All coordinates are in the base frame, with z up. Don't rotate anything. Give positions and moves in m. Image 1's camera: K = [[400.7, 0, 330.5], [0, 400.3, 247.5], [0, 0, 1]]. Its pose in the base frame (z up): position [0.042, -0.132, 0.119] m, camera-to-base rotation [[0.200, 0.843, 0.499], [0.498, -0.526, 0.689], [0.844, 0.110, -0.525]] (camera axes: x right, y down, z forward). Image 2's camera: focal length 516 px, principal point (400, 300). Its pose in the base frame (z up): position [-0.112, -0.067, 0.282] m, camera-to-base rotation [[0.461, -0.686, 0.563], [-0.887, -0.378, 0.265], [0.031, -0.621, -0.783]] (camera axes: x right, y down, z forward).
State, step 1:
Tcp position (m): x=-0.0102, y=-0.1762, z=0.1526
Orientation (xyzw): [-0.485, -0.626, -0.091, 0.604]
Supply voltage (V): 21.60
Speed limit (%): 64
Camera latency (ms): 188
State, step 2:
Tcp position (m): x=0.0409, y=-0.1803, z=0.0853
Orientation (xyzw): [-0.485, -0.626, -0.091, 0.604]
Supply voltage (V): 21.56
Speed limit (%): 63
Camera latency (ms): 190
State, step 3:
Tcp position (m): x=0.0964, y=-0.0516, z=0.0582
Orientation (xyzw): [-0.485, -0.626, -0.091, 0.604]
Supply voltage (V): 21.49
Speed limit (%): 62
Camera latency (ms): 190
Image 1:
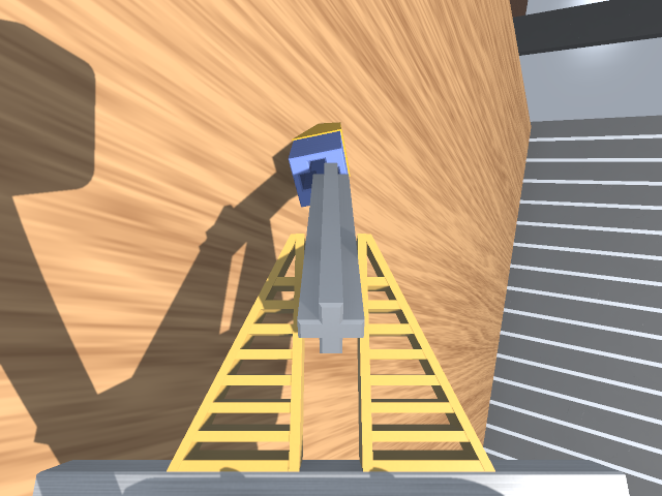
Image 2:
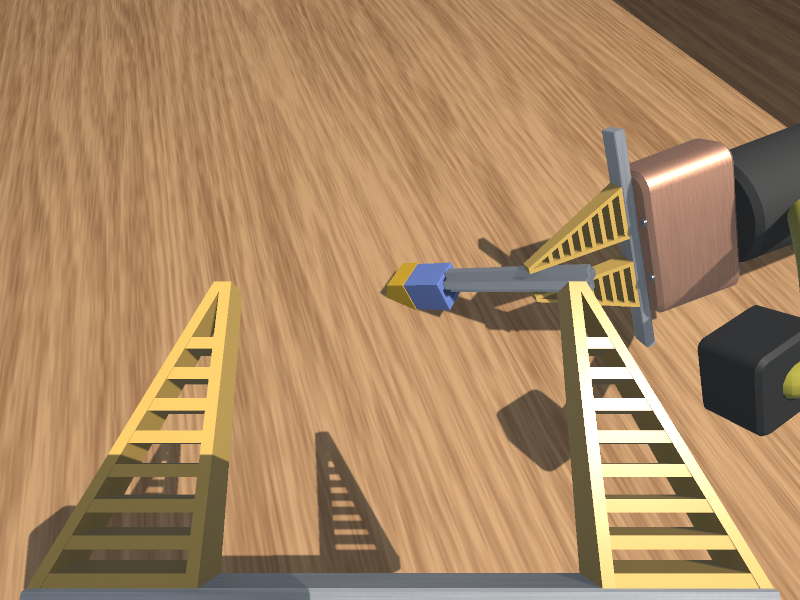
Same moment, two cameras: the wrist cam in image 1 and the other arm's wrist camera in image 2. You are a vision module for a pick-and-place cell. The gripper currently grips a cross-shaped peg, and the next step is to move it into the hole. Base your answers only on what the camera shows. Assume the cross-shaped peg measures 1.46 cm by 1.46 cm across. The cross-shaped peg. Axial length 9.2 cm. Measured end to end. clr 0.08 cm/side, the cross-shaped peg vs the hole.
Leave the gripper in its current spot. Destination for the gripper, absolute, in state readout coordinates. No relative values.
x=0.0964, y=-0.0516, z=0.0582
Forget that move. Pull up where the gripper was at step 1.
x=-0.0102, y=-0.1762, z=0.1526
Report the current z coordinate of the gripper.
0.0582
